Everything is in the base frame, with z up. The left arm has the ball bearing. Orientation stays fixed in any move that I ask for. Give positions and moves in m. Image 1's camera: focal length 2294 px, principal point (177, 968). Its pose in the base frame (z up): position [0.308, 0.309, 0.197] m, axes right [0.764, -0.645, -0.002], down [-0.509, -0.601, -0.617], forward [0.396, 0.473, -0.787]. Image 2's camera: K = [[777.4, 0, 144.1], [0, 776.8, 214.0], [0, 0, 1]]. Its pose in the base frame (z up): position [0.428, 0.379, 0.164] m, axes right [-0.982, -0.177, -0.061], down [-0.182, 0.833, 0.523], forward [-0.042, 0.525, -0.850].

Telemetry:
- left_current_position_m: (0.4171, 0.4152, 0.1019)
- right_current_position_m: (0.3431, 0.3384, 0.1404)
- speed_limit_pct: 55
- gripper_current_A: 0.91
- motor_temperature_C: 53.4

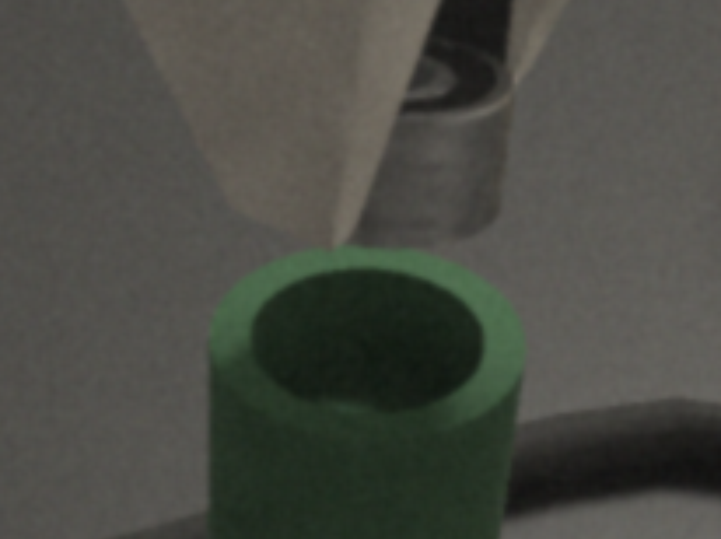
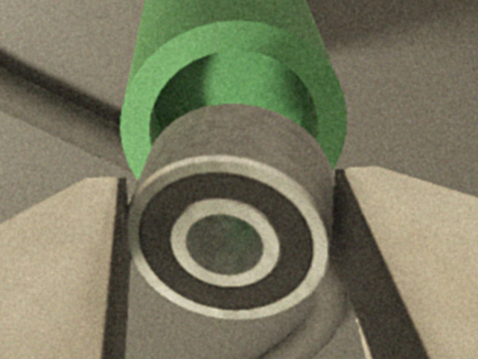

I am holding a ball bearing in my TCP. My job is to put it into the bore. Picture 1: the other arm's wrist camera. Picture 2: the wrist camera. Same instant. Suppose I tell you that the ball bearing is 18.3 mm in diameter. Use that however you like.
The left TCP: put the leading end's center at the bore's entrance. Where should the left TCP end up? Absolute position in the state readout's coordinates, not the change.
(0.4171, 0.4152, 0.0893)
